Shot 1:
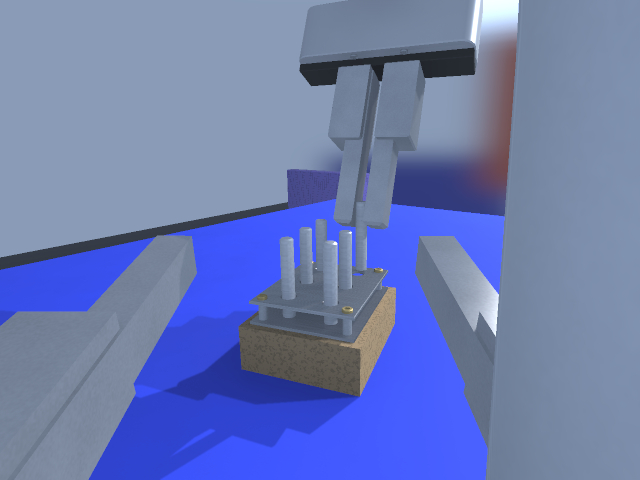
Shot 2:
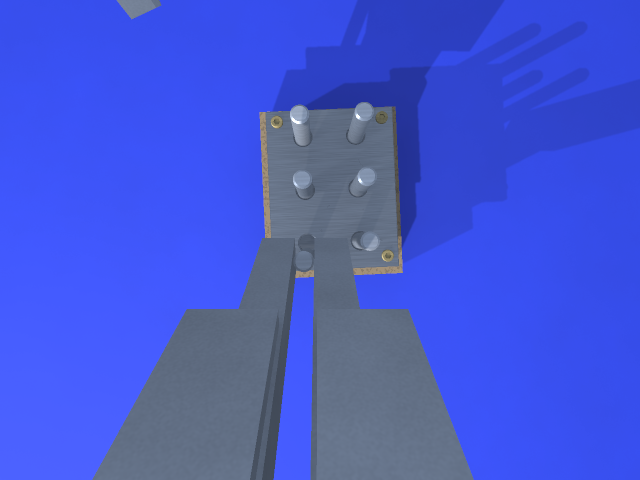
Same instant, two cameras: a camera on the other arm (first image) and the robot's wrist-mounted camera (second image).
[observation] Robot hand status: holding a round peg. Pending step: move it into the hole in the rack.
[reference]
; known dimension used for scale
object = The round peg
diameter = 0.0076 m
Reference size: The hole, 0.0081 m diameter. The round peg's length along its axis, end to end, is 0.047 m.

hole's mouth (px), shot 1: (357, 273)
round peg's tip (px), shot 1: (360, 270)
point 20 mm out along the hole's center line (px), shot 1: (357, 244)
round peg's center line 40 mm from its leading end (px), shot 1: (361, 211)
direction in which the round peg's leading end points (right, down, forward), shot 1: [0.01, 0.97, 0.25]
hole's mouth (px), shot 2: (307, 243)
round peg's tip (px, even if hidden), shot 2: (307, 255)
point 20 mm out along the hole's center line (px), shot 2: (306, 243)
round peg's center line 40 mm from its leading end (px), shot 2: (304, 260)
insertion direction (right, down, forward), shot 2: [-0.01, 0.00, 1.00]
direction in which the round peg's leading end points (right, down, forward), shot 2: [-0.01, 0.00, 1.00]
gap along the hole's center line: 0.2 mm
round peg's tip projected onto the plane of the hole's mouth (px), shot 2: (307, 255)
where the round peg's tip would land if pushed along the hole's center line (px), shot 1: (360, 270)
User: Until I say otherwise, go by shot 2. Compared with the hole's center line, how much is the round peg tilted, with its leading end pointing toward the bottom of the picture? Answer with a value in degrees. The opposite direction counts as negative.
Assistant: 0
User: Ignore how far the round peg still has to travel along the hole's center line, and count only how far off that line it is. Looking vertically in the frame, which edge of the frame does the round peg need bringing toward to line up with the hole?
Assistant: The top edge
